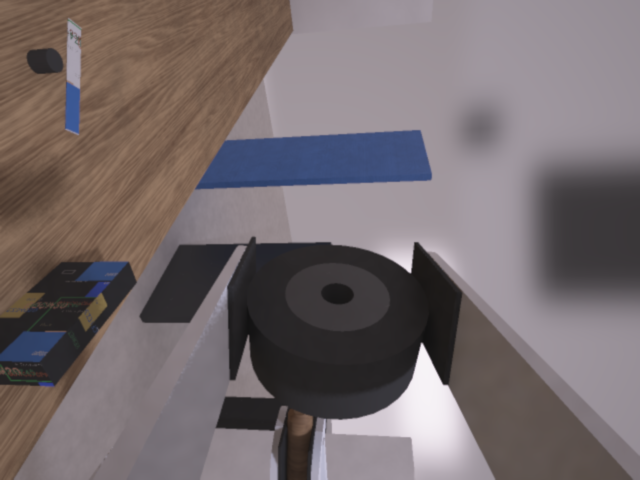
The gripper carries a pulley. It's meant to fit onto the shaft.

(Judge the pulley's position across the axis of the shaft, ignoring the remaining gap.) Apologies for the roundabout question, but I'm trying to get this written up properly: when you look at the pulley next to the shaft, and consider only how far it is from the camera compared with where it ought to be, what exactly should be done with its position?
Move it farther from the camera
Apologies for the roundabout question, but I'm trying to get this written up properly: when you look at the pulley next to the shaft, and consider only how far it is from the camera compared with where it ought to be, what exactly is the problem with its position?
It's too close to the camera
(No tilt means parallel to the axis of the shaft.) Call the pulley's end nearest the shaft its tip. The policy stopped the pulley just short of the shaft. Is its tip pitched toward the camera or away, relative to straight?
Its tip is pitched away from the camera.
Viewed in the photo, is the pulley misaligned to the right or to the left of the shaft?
Right
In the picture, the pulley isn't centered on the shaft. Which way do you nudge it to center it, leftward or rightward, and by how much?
Leftward, 9 mm
